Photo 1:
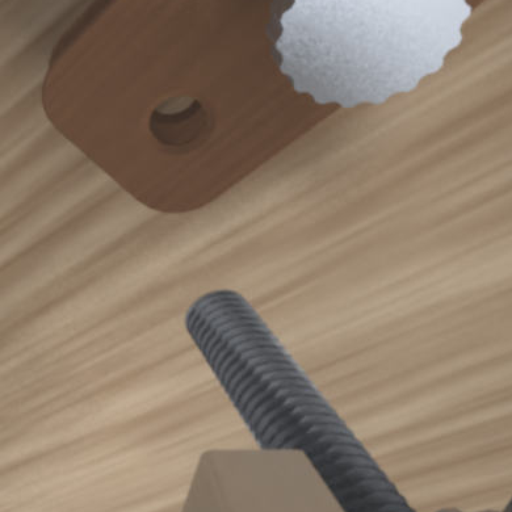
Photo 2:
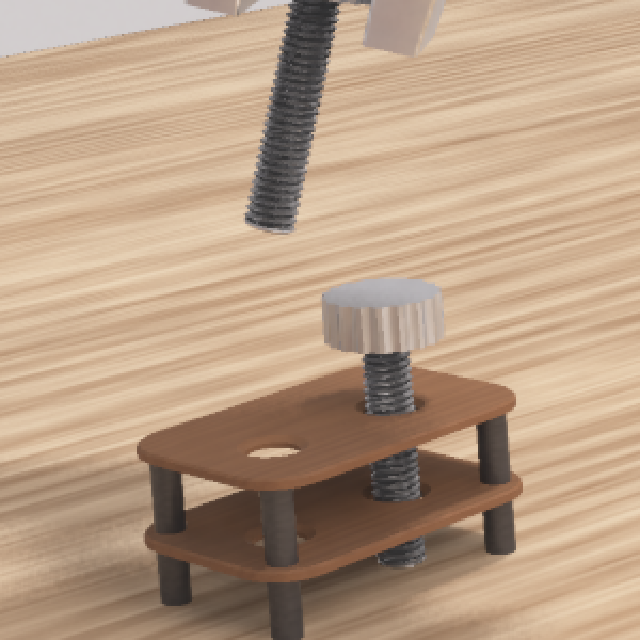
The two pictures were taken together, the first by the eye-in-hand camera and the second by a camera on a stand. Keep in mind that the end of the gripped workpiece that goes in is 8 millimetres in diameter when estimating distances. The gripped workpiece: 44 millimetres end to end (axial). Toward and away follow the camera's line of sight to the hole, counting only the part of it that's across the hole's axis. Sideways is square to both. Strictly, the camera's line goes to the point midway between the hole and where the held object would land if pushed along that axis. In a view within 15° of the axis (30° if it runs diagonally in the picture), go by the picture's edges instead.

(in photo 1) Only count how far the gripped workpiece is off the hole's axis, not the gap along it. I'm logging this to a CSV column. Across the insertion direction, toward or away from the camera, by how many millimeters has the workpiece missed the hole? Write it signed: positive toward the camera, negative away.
-11.3
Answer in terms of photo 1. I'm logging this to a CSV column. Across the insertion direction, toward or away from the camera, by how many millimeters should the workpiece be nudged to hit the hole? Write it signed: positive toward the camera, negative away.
11.3
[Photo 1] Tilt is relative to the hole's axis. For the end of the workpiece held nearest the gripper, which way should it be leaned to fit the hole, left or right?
left
